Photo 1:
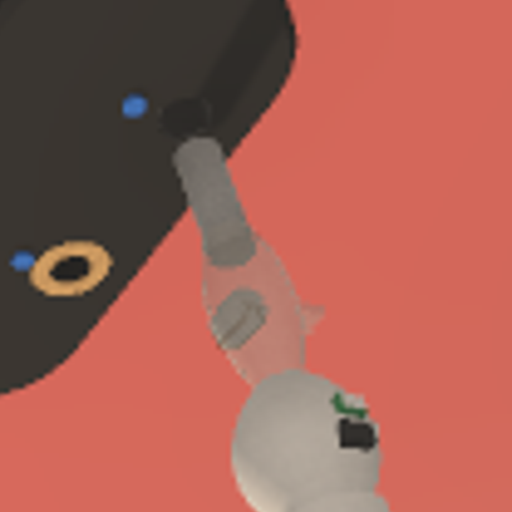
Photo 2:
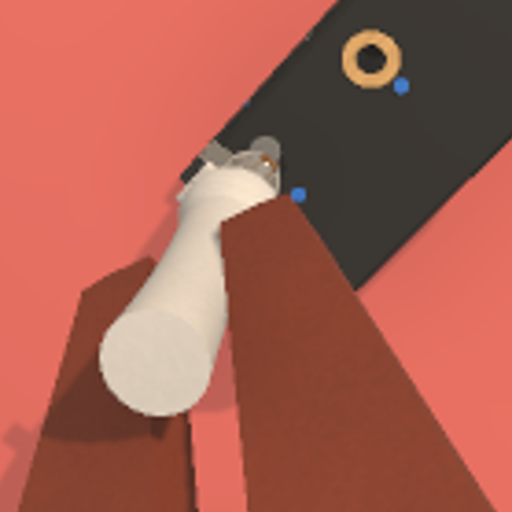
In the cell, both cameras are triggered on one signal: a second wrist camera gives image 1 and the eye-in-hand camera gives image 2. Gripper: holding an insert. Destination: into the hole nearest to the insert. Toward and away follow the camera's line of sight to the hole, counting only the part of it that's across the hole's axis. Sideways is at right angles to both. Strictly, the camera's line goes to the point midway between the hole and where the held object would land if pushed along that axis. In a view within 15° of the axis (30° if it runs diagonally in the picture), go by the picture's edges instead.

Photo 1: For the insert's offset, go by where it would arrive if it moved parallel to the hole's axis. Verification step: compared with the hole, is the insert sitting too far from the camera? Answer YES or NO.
YES
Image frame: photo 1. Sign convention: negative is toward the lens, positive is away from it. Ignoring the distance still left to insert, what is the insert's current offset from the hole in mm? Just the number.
2.9
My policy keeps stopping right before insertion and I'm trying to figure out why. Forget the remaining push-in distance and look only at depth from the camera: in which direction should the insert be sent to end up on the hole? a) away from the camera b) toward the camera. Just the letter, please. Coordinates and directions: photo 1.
b
